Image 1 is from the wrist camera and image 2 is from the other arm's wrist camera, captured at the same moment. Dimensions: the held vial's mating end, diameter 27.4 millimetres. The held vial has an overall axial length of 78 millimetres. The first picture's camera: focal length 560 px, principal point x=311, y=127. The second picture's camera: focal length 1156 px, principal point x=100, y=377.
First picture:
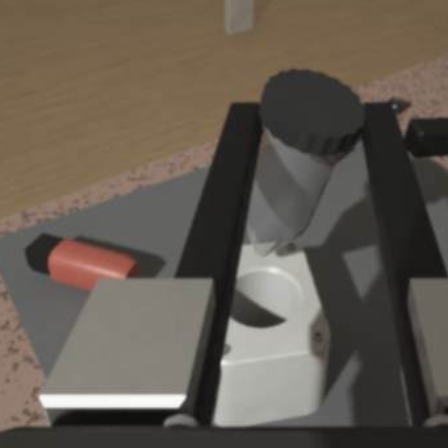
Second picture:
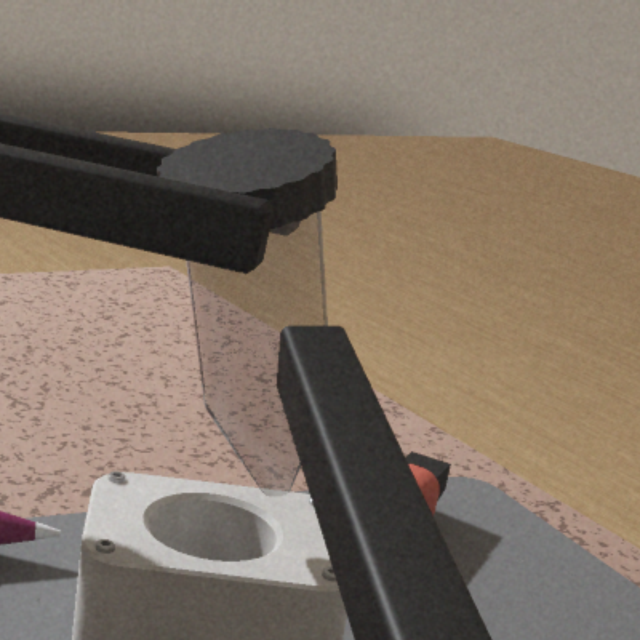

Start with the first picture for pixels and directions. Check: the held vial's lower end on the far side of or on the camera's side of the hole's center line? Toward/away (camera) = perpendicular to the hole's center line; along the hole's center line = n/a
far side
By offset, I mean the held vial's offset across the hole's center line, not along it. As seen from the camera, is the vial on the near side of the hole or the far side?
far
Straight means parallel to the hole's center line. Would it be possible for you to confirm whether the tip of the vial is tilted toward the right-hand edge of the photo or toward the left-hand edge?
It is tilted toward the left-hand edge.
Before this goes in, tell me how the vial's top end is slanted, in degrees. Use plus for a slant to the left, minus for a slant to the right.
-12°
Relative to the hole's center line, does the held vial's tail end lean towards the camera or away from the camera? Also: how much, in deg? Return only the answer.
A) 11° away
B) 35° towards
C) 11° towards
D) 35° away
C
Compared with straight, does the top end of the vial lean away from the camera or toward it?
toward
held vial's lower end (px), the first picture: x=262, y=249
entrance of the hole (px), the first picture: x=262, y=295
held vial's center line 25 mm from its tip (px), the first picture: x=276, y=209
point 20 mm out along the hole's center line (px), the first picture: x=263, y=256
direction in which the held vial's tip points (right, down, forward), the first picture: [-0.27, 0.74, 0.62]
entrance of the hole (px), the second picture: x=212, y=525
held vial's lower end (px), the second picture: x=276, y=487
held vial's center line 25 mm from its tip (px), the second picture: x=267, y=393
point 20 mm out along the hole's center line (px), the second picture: x=223, y=446
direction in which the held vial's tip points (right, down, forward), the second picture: [0.15, 0.86, 0.49]
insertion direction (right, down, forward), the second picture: [-0.09, 0.93, 0.36]
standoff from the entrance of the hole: 12.2 mm
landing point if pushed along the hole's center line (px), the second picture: x=268, y=535
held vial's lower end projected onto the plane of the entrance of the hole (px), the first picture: x=261, y=272
